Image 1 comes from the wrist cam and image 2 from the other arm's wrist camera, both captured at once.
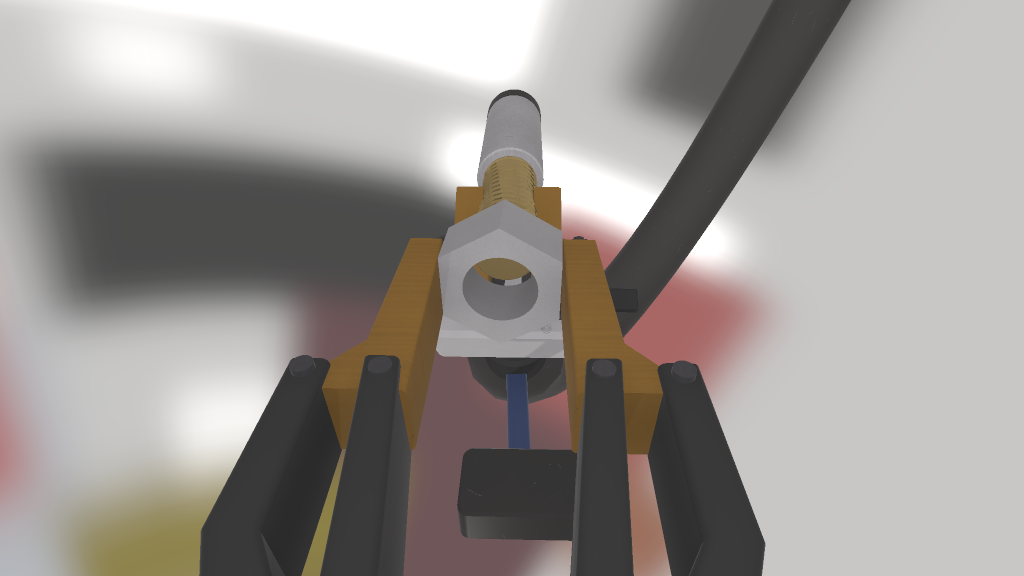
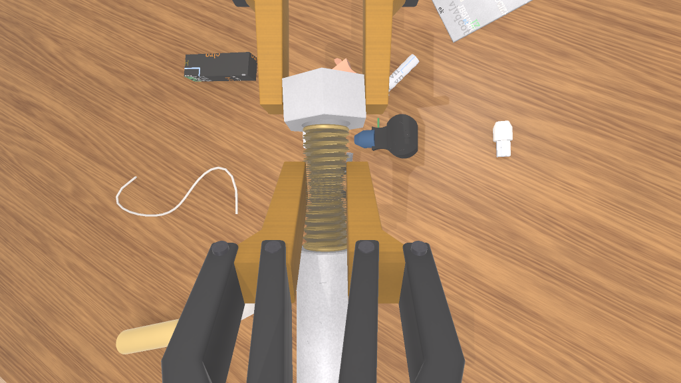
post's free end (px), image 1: (505, 254)
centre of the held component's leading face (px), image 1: (505, 257)
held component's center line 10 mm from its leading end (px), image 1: (502, 275)
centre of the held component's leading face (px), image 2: (326, 124)
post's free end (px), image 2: (326, 127)
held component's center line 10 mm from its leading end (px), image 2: (324, 100)
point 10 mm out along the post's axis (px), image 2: (326, 103)
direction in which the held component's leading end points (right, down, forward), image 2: [0.05, 1.00, -0.03]
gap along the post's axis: 0.1 cm
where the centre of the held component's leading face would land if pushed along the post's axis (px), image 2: (326, 127)
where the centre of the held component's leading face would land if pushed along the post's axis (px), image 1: (505, 254)
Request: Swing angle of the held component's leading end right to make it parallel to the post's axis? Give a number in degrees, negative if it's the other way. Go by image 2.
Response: -3
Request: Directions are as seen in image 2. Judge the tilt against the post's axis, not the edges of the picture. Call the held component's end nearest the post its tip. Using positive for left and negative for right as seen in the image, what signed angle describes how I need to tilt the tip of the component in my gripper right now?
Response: 3°
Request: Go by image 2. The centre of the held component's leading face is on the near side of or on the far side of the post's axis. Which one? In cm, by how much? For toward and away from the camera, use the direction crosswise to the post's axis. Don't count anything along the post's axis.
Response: 0.0 cm
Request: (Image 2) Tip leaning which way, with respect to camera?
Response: Toward the camera.
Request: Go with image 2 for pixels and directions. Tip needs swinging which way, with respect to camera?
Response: Away from the camera.
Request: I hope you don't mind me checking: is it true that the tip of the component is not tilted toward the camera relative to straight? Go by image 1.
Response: Yes
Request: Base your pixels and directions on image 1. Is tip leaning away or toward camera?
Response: away
